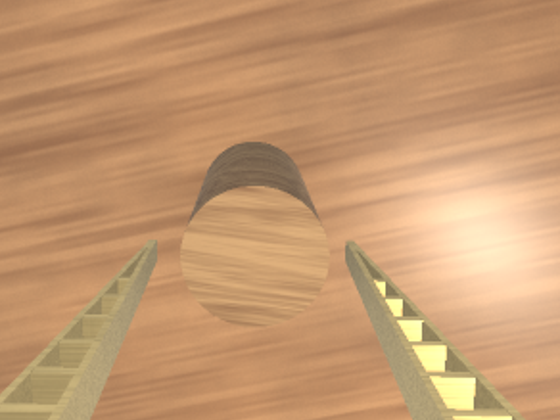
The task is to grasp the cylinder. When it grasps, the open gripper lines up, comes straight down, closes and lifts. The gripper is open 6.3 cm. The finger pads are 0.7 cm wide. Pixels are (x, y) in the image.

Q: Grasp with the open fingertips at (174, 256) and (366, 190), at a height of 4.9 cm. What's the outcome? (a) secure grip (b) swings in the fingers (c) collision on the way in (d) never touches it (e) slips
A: a
